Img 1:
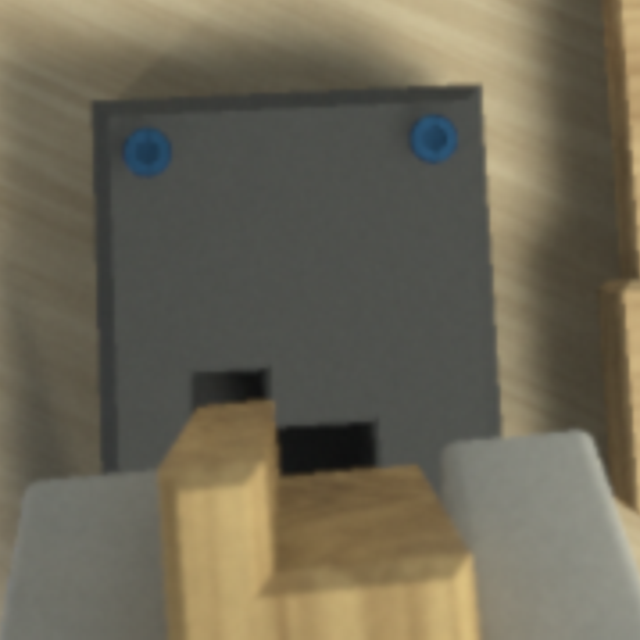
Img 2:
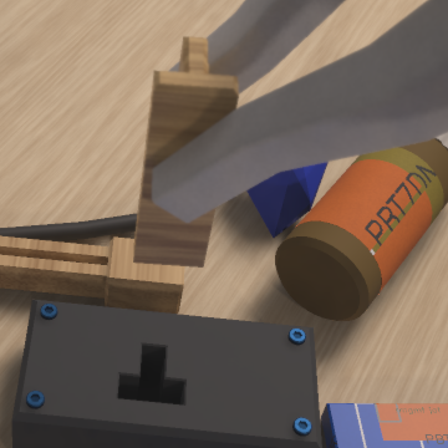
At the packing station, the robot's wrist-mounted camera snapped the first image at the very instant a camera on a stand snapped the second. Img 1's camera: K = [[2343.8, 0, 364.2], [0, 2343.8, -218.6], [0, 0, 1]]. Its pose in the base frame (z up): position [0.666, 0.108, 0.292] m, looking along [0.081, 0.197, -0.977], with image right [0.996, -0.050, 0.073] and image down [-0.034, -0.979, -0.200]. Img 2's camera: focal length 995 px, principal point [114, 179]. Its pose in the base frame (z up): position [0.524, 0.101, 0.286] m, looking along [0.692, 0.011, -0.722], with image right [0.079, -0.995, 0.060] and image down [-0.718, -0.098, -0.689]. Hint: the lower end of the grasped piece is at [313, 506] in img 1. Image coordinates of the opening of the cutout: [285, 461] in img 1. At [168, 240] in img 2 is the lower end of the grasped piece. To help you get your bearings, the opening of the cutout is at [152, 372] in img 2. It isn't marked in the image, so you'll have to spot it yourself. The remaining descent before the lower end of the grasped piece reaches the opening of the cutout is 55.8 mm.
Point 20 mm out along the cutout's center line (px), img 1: [293, 480]
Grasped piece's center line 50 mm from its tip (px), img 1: [321, 603]
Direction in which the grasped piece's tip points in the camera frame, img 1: [-0.03, 0.20, 0.98]
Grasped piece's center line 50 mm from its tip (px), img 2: [192, 83]
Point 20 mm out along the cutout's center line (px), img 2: [159, 329]
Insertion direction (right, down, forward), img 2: [-0.06, 0.69, 0.72]
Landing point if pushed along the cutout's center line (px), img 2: [147, 372]
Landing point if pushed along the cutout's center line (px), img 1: [284, 448]
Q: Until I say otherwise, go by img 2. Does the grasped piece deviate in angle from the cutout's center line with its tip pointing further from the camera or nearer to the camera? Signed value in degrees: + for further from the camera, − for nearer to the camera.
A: +2
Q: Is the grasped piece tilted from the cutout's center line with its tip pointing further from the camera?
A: Yes
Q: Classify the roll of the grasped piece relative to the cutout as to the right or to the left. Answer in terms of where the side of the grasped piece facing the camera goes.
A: Right
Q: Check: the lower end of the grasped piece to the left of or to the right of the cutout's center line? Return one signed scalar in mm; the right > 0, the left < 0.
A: -1.2
